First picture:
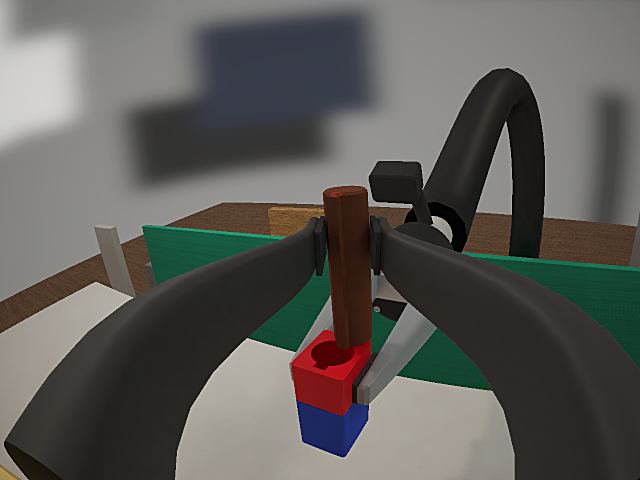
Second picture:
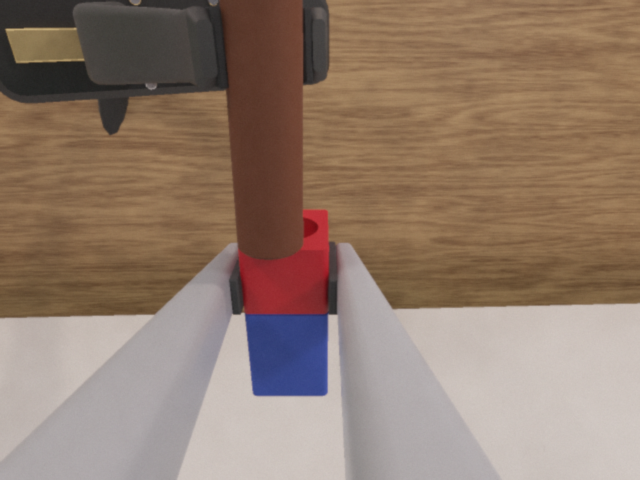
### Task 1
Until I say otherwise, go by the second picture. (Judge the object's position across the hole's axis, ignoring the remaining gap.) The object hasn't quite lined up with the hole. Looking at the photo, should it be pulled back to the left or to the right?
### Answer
It should be pulled back to the right.

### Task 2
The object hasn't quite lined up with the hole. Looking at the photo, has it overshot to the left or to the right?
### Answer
It has overshot to the left.

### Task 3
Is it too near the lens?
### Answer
Yes

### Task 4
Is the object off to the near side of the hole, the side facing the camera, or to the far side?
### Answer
near
